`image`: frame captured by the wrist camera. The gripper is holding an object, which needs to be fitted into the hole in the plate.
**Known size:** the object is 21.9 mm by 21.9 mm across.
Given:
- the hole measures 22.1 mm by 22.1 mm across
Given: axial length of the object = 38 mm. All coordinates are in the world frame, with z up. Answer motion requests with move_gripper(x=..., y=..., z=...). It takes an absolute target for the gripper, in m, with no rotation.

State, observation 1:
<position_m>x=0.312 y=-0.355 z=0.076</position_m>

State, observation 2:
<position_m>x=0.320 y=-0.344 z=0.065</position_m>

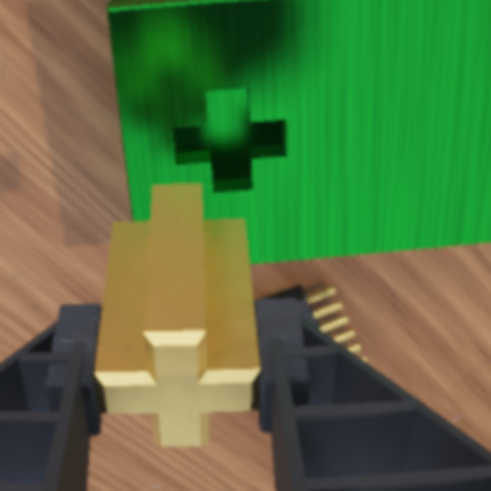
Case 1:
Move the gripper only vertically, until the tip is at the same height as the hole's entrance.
move_gripper(x=0.320, y=-0.344, z=0.040)
